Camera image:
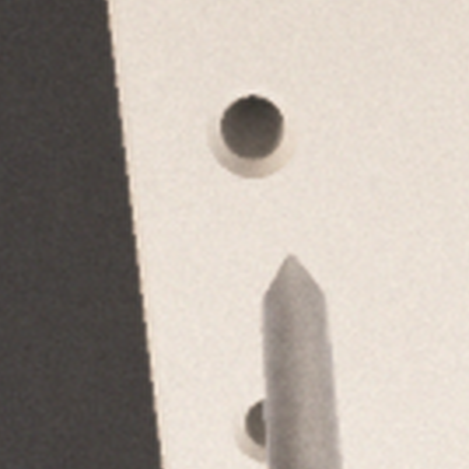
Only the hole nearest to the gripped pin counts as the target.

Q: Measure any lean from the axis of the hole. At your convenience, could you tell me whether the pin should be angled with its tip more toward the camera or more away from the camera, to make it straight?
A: Away

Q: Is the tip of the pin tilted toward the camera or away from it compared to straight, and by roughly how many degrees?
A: Toward the camera, 3°

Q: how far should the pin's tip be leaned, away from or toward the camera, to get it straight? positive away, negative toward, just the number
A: +3°

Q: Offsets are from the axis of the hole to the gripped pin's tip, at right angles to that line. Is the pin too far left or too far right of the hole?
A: right

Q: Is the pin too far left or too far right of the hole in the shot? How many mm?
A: Right, 3 mm

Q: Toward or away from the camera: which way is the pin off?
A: Away from the camera
